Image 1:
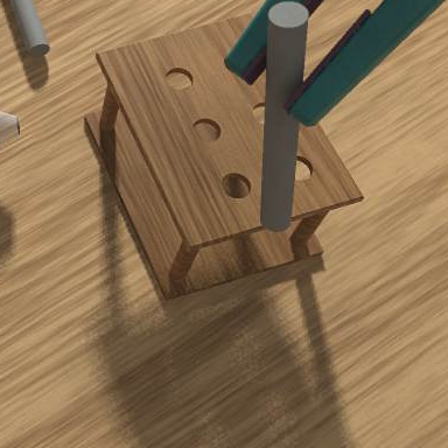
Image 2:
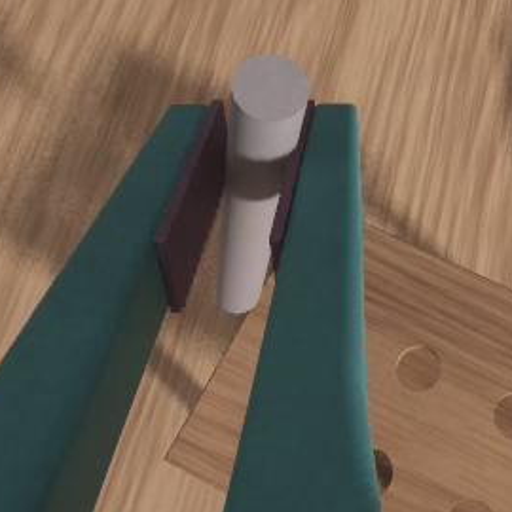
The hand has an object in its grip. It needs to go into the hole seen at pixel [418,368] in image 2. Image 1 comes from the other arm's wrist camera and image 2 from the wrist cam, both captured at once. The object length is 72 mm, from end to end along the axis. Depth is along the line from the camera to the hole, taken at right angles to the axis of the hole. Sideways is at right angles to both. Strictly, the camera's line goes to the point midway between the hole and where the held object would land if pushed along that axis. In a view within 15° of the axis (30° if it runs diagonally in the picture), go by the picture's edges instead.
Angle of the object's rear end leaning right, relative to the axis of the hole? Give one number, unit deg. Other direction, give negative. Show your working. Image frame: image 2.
Tip at (238, 291)
50 mm back along its center line: (256, 175)
If it were straight, that would be at (147, 183)
The difference has a component of 104.2 px right
At about 8.5 px/mm, that's 104.2 / 8.5 = 12.3 mm
Its rear end leans asin(12.3 / 50) = 14° that way, so its tip points left
So: 14

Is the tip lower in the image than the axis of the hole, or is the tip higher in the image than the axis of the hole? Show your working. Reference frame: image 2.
Tip at (238, 291), hole at (418, 368)
Gap along the axis ≈ 6.1 mm
Pushed straight in, it lands at (245, 300)
Its miss has a component of 67.9 px toward the top of the picture
Scale that way ≈ 5.87 px/mm
Offset = 67.9 / 5.87 = 11.6 mm
So: higher

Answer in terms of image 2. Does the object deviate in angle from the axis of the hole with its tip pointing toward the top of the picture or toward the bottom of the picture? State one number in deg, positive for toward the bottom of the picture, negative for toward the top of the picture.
2
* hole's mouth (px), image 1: (206, 130)
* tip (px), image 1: (275, 219)
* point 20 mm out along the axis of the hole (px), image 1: (222, 90)
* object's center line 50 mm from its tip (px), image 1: (283, 88)
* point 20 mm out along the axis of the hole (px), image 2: (415, 345)
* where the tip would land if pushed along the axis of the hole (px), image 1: (269, 230)

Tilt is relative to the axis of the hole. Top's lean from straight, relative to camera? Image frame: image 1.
2° away from the camera.
